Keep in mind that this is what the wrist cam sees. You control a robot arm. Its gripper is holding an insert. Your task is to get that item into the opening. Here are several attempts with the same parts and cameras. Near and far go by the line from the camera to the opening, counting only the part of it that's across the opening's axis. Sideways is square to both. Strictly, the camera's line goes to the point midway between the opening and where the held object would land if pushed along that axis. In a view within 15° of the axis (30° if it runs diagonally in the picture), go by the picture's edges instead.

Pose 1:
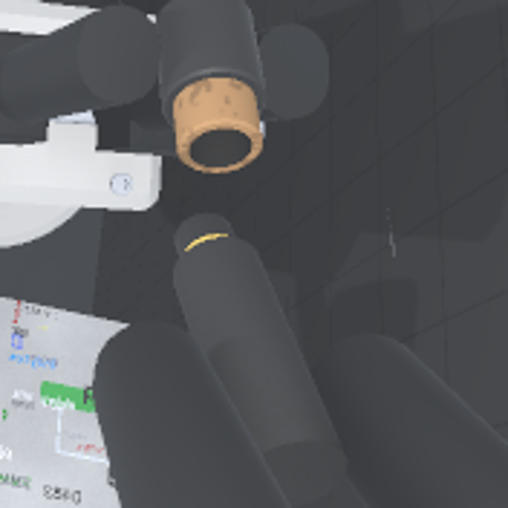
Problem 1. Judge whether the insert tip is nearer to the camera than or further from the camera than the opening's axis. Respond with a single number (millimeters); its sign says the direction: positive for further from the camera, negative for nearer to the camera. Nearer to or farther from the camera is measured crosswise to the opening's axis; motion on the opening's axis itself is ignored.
0.3
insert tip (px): [202, 234]
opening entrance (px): [220, 148]
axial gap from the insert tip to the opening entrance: 13.2 mm

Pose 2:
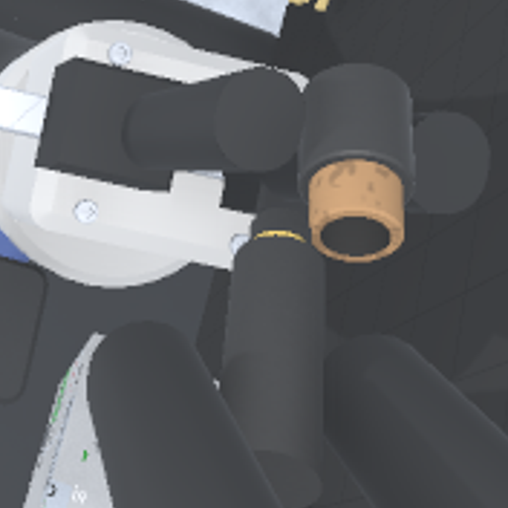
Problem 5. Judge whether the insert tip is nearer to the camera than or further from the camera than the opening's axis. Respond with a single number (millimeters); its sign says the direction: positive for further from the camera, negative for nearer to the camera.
-2.1
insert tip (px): [280, 228]
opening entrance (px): [355, 236]
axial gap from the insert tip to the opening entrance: 0.7 mm

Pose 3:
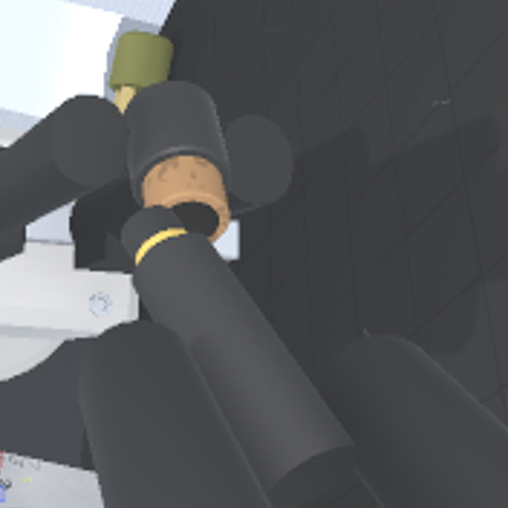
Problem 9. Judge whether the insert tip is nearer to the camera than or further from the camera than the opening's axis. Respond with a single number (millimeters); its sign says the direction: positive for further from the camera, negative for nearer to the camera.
-11.5
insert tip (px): [146, 225]
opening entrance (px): [189, 223]
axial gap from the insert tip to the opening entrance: 10.8 mm

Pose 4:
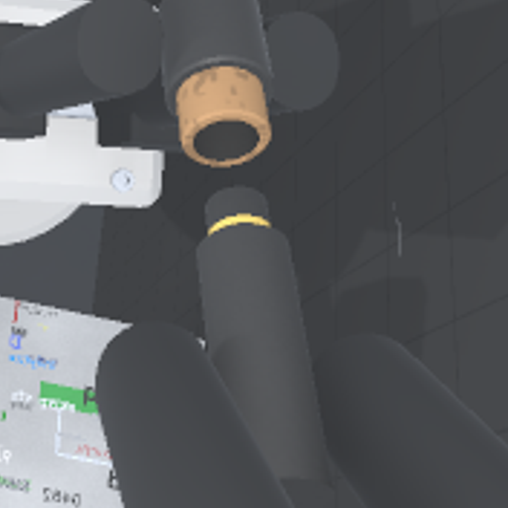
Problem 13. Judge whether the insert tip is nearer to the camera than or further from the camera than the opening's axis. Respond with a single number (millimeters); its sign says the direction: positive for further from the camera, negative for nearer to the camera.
0.0
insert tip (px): [235, 203]
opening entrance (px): [226, 140]
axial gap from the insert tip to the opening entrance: 10.0 mm

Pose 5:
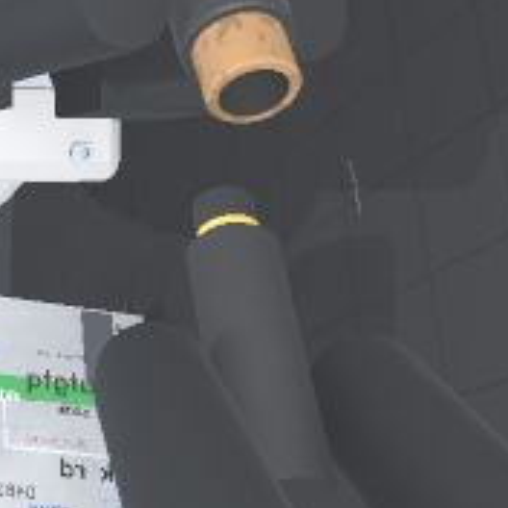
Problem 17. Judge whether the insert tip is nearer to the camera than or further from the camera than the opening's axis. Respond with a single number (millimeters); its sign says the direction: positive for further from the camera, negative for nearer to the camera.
10.4
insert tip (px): [222, 203]
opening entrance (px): [254, 93]
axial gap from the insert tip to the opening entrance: 6.7 mm

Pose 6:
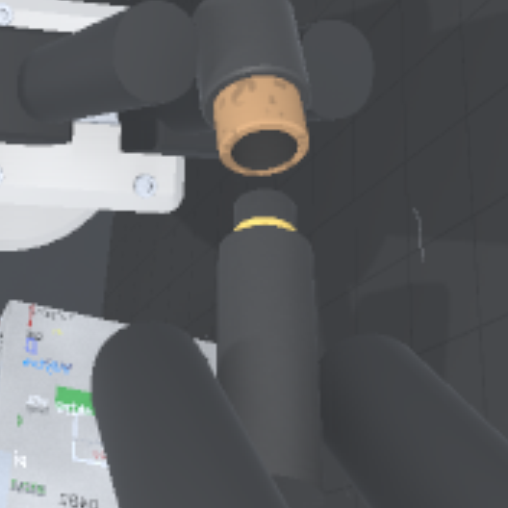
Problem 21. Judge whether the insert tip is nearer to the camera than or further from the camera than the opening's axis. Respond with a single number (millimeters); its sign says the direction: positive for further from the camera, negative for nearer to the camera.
-0.5
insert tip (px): [264, 206]
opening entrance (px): [264, 150]
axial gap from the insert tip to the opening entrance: 9.1 mm

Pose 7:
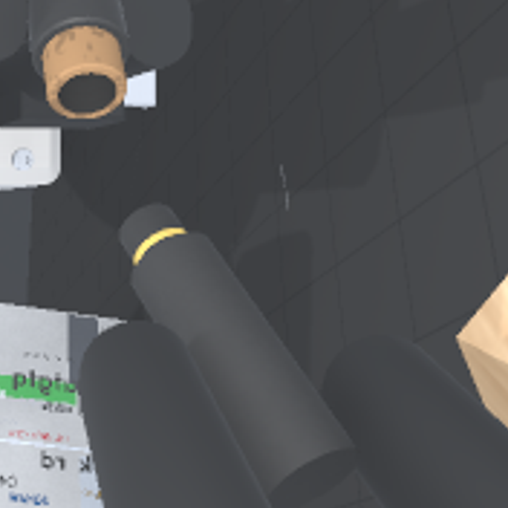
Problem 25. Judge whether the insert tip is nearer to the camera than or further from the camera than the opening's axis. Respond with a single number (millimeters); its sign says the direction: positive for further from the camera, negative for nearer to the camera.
-1.6
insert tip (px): [145, 224]
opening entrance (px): [87, 93]
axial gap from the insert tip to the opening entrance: 24.8 mm
